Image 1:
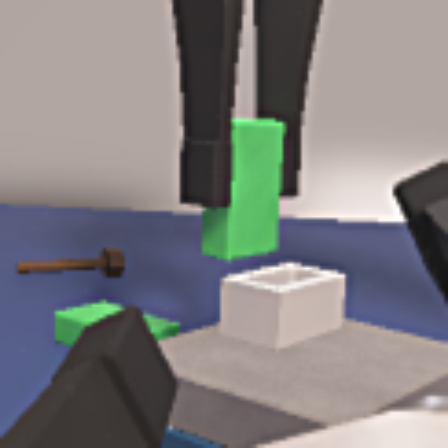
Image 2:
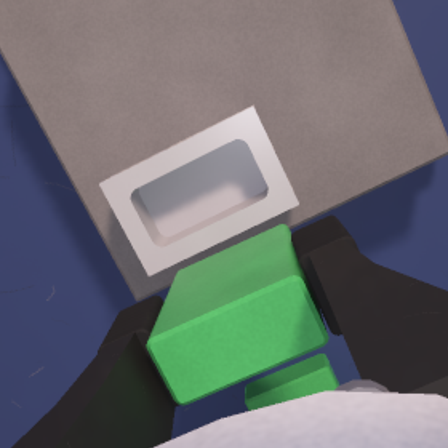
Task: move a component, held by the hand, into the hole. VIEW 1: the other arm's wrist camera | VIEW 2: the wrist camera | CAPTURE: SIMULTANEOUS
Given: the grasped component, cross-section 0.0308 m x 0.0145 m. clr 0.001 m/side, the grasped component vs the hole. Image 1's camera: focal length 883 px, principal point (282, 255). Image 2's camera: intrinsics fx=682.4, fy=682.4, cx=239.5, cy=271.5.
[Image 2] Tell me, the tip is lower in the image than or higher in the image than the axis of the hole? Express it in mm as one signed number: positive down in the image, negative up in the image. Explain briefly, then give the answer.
Tip at (241, 272), hole at (199, 194)
Gap along the axis ≈ 5.5 mm
Pushed straight in, it lands at (241, 267)
Its miss has a component of 72.8 px down in the image
Scale that way ≈ 3.84 px/mm
Offset = 72.8 / 3.84 = 19.0 mm
Answer: +19.0
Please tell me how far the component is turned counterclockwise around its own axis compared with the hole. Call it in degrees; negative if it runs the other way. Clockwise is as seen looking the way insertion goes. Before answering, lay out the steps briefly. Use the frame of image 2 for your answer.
Across its tip, its midline runs from (189, 295) to (294, 248)
Matched to the hole, that would run from (190, 296) to (294, 247)
So it's rolled about 1° clockwise
Answer: -1
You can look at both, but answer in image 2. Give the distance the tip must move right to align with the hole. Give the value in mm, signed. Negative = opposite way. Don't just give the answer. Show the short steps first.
Tip at (241, 272), hole at (199, 194)
Gap along the axis ≈ 5.5 mm
Pushed straight in, it lands at (241, 267)
Its miss has a component of 42.0 px right
Scale that way ≈ 3.91 px/mm
Offset = 42.0 / 3.91 = 10.7 mm
Answer: -10.7
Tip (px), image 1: (239, 253)
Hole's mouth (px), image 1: (285, 276)
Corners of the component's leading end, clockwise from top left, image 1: (202, 254), (250, 246), (274, 251), (227, 260)
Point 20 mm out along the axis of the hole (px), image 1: (289, 223)
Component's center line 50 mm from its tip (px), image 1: (246, 122)
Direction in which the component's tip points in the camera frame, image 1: [-0.06, 0.98, 0.19]
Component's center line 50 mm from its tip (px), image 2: (237, 342)
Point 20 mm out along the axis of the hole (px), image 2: (192, 206)
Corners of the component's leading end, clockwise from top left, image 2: (178, 273), (284, 225), (304, 271), (200, 317)
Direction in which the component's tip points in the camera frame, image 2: [0.02, -0.25, 0.97]
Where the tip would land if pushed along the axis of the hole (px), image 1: (238, 267)
